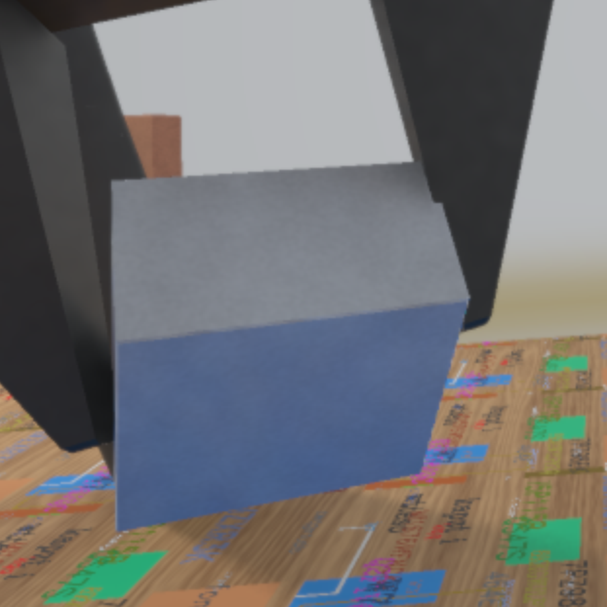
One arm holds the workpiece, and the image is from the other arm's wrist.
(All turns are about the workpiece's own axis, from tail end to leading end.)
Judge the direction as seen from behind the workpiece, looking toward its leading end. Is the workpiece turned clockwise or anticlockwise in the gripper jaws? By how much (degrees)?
Anticlockwise, 15.7 degrees
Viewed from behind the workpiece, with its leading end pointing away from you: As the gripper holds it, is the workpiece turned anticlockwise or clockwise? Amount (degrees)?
Anticlockwise, 15.7 degrees
